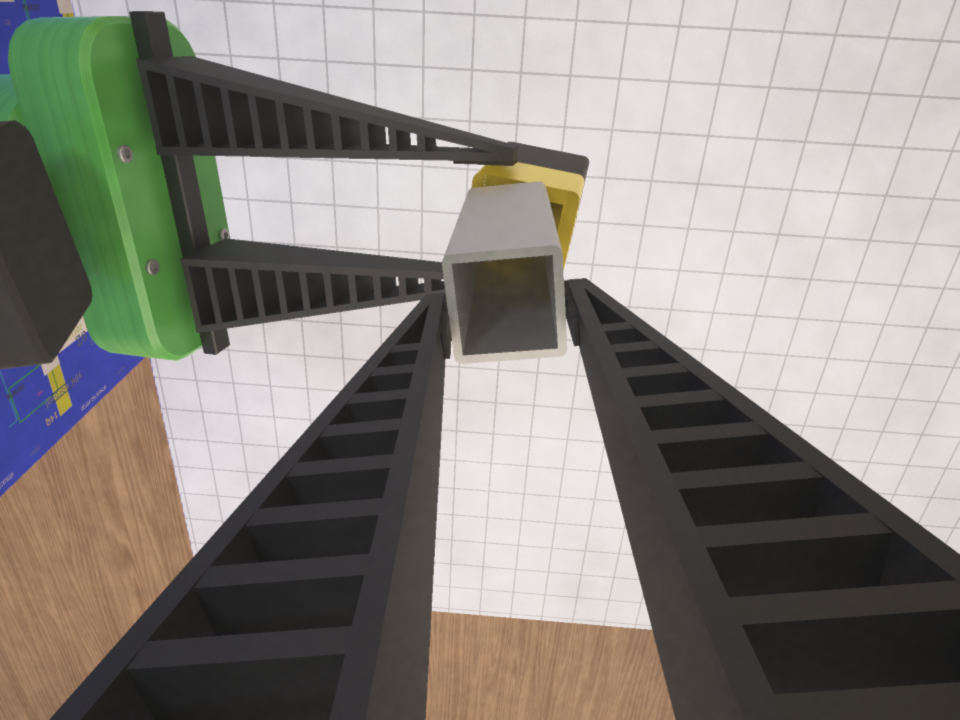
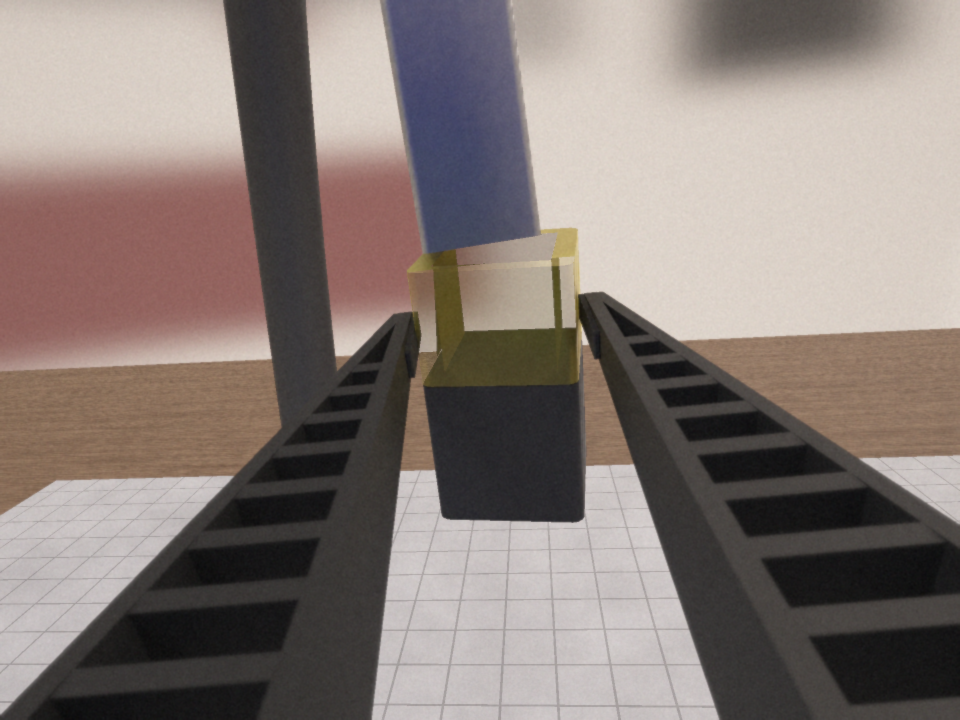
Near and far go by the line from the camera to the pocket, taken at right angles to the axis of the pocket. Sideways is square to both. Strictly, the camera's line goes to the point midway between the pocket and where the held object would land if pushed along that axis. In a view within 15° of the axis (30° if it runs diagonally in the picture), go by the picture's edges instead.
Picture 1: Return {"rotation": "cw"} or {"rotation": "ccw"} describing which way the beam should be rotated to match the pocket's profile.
{"rotation": "cw"}
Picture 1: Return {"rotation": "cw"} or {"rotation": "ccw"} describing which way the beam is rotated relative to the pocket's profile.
{"rotation": "ccw"}
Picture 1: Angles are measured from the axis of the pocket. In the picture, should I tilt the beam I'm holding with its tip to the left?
No
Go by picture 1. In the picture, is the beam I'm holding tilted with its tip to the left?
Yes
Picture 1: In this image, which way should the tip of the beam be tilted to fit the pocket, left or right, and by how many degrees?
Right, 6 degrees
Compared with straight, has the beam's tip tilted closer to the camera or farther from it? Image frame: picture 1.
Farther from the camera.
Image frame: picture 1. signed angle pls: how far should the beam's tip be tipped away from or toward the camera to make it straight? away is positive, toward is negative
-7°
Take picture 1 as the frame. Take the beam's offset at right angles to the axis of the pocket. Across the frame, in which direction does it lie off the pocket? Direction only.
left
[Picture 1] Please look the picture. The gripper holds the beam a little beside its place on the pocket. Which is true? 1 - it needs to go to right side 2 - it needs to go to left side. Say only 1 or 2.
1
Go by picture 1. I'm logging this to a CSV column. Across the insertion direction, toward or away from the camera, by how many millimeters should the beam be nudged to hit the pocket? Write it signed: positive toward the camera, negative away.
-2.3
